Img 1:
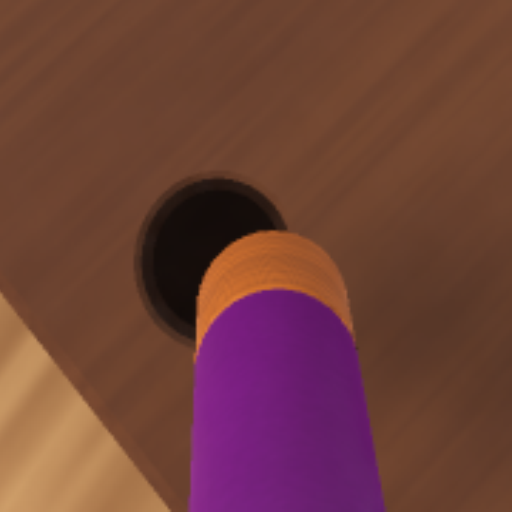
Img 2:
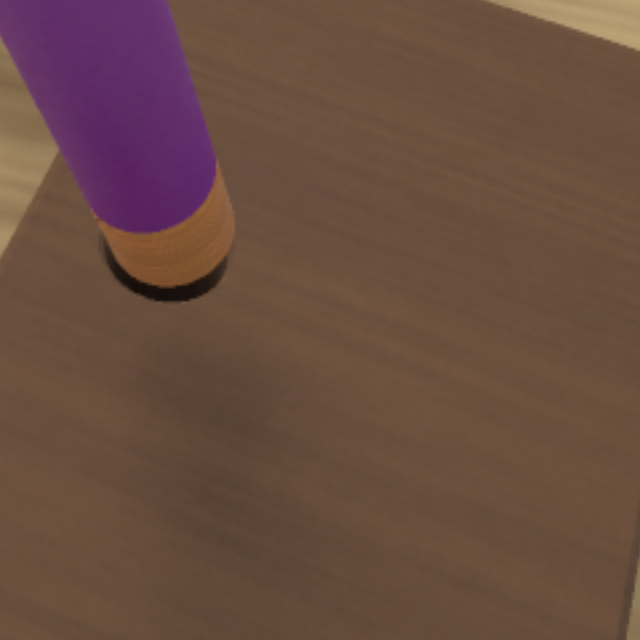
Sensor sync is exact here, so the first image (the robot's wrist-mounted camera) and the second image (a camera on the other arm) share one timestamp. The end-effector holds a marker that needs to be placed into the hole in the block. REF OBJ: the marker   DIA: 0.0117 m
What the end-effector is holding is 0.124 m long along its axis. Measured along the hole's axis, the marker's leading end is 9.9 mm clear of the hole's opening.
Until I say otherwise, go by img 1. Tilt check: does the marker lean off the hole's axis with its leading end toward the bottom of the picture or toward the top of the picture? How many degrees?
up, 20°
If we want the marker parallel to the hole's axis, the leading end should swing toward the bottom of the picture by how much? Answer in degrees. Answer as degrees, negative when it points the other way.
20
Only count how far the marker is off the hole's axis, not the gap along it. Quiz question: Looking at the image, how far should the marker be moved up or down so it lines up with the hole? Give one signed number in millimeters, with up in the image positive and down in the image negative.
+3.1 mm
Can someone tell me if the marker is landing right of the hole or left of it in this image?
It's landing right of it.
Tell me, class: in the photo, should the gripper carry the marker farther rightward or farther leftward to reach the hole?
It should carry it farther leftward.
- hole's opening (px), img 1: (217, 259)
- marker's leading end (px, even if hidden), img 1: (272, 302)
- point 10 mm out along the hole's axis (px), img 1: (216, 259)
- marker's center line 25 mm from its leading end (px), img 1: (283, 462)
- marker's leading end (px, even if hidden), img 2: (173, 232)
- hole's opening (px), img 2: (166, 246)
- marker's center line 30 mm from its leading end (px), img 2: (102, 60)
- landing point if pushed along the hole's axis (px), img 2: (159, 289)
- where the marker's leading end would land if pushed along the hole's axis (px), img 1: (269, 299)
